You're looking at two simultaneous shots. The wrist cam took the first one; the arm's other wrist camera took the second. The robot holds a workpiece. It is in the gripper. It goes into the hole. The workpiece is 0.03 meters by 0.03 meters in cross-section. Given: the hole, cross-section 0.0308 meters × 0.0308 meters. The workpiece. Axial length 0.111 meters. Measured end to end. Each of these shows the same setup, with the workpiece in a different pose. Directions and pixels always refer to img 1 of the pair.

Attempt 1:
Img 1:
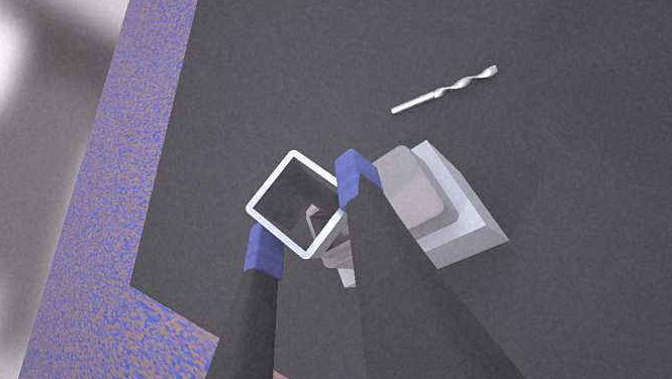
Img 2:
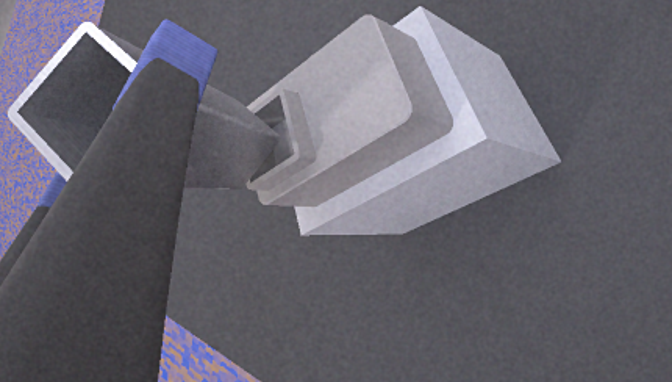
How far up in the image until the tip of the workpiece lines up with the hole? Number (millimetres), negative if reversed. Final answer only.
5

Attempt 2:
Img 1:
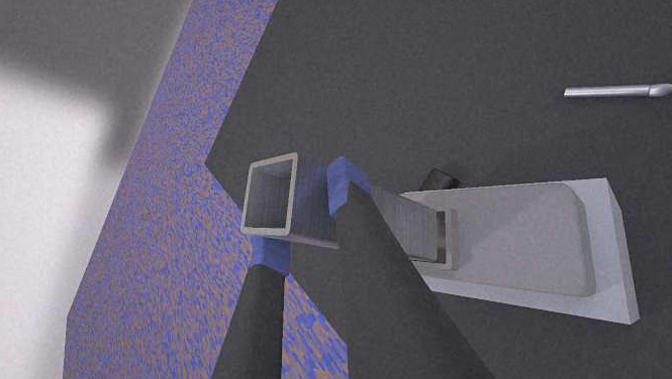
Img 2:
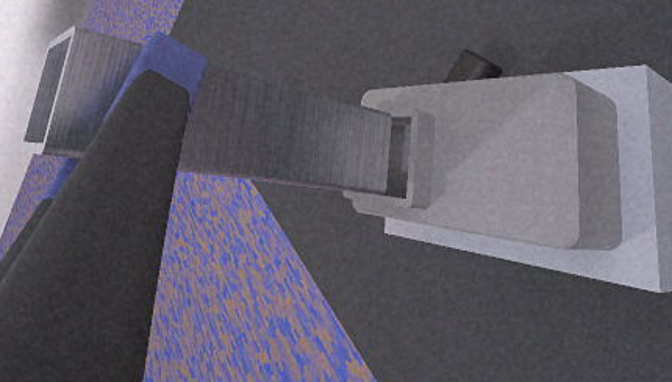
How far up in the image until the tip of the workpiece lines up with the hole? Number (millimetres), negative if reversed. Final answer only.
0
